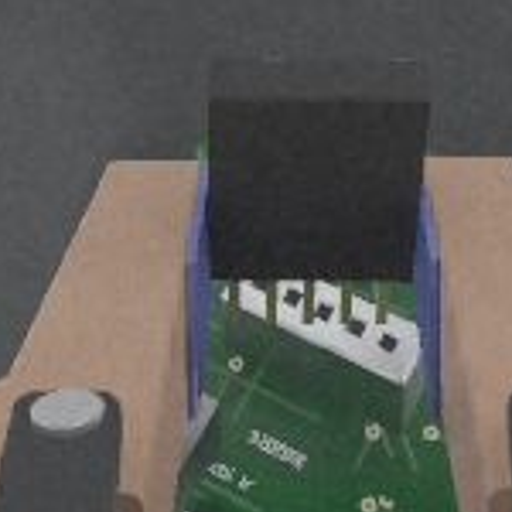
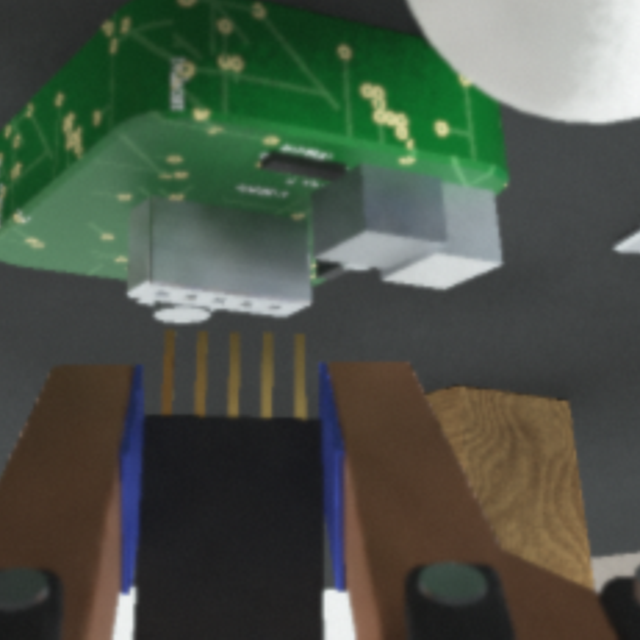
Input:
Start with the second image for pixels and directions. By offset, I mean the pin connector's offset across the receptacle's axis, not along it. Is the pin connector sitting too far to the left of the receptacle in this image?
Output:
No
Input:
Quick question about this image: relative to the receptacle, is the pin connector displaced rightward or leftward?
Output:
It's displaced rightward.
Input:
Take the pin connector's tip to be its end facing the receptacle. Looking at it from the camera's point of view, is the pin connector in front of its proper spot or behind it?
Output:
front
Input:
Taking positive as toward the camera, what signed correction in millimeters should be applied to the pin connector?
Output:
-3.4 mm
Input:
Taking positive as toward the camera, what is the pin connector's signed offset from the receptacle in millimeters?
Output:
+3.4 mm
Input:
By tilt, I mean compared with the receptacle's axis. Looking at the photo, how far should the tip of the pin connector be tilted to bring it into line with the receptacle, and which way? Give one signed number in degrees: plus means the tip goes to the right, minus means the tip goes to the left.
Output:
-2°
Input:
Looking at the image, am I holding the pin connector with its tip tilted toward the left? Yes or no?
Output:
No
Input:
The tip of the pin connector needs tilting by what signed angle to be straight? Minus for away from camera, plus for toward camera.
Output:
-3°
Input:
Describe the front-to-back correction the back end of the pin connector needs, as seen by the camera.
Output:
Leaning toward the camera
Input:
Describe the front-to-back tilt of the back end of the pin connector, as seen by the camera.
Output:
Leaning away from the camera
